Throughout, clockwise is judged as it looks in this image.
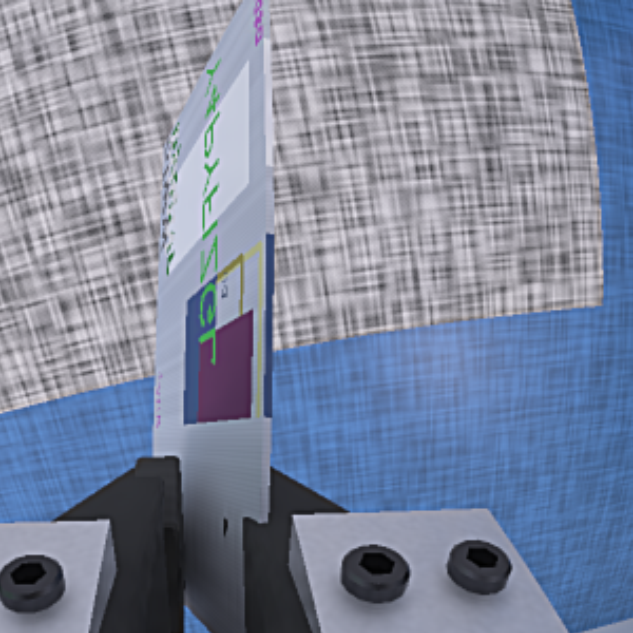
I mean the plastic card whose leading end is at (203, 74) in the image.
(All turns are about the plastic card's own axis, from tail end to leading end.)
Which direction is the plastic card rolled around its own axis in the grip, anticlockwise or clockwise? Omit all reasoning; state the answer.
clockwise

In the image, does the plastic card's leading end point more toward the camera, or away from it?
away

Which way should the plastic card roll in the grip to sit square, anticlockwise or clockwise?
anticlockwise
